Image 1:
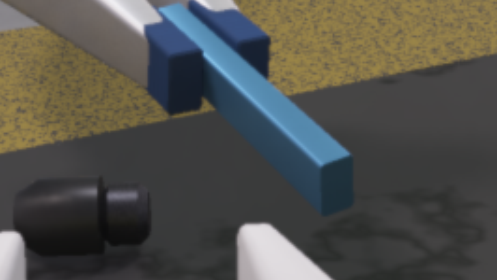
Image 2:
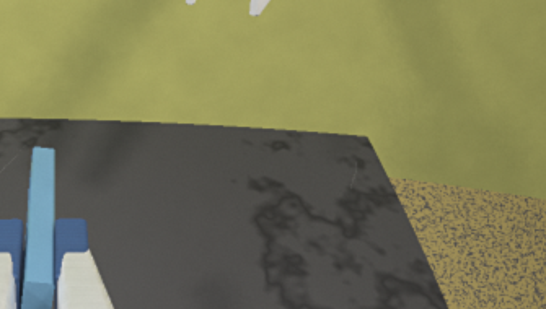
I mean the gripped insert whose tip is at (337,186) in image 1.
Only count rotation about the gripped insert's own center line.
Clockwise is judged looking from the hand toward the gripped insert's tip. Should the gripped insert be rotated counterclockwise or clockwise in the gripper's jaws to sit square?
counterclockwise
